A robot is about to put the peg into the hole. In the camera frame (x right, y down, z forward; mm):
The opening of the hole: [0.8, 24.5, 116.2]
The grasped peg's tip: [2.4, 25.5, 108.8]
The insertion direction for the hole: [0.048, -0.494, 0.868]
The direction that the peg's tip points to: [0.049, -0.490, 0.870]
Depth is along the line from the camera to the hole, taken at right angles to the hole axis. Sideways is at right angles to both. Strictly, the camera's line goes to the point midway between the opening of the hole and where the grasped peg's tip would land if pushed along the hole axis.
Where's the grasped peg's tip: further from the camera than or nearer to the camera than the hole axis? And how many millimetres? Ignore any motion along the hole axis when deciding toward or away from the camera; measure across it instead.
Nearer, 2.9 mm

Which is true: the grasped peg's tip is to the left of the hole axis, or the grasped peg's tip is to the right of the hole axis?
Right

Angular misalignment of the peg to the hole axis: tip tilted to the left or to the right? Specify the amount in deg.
Right, 0.1 degrees
